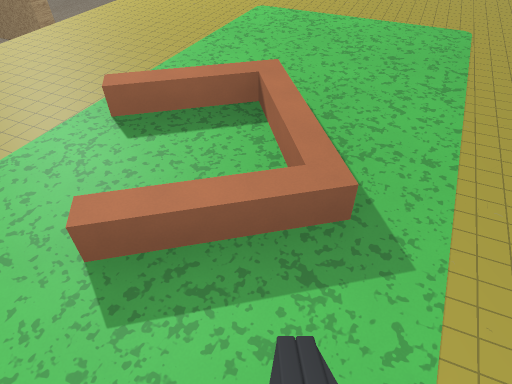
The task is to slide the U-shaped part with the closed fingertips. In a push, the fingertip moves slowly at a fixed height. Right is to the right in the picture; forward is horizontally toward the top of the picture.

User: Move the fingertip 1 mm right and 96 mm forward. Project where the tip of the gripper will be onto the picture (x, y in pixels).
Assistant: (281, 149)

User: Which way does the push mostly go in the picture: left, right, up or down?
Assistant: up

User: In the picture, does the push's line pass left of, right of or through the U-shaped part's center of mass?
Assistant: Right of it

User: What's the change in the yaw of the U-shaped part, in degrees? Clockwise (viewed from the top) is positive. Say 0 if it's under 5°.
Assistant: -10

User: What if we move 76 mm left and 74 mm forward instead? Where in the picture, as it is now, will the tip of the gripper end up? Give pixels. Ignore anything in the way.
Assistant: (106, 180)
